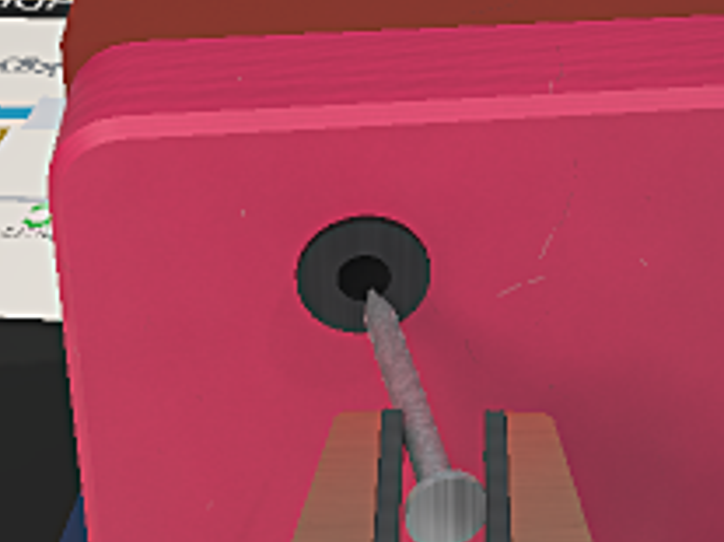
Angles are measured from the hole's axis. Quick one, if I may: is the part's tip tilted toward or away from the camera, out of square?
Away
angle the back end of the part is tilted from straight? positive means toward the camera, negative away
+4°
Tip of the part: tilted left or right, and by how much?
Left by 7°
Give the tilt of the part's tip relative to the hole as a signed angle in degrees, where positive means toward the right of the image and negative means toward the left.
-7°
